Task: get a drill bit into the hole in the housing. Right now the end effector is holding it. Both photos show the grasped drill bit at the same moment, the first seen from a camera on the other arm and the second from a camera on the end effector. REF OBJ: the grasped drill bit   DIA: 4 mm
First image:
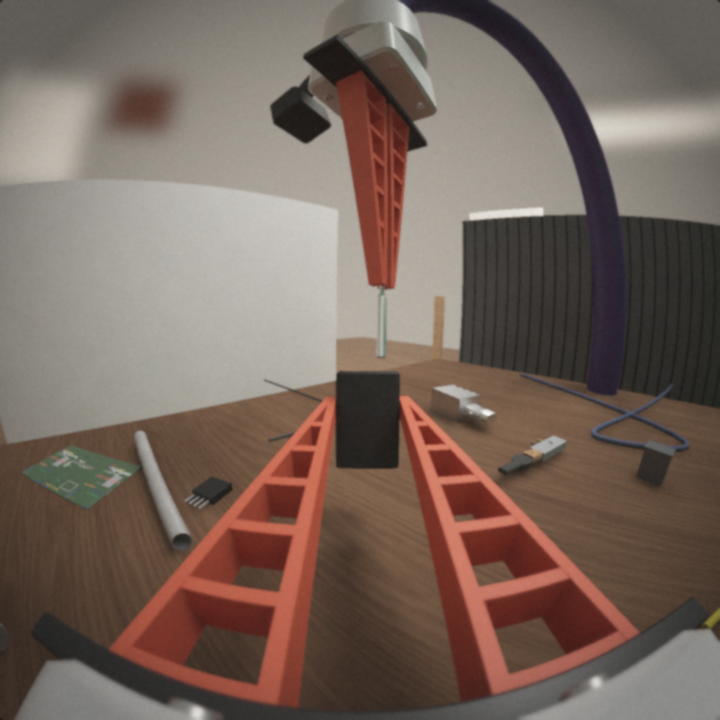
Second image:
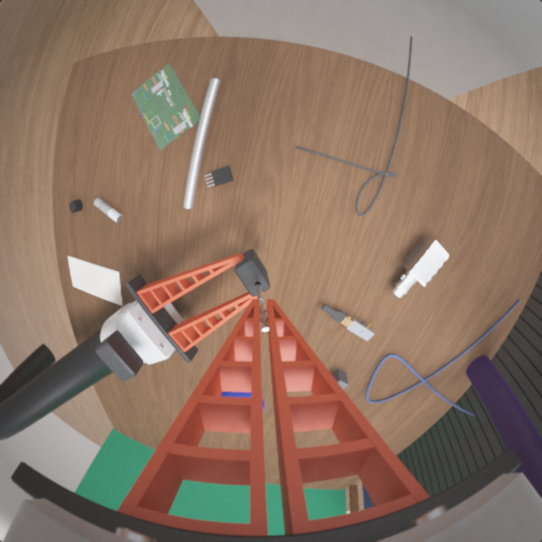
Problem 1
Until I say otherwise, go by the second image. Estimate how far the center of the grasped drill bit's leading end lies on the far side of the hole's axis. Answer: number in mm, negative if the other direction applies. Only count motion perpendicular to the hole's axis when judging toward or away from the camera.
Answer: 0.0

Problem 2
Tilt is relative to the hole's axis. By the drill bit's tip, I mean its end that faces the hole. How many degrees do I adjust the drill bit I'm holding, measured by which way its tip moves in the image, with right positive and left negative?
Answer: 2°
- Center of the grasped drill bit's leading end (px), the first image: [381, 357]
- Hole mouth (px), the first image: [381, 371]
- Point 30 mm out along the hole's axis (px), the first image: [381, 301]
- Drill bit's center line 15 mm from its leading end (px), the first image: [381, 323]
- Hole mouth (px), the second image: [257, 284]
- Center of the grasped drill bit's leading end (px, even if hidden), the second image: [258, 287]
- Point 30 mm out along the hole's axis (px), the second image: [258, 300]
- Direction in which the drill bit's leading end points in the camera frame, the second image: [-0.11, -0.26, 0.96]
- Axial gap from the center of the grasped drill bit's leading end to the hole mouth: 5.7 mm
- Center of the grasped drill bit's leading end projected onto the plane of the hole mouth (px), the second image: [257, 284]
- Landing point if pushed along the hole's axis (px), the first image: [381, 371]
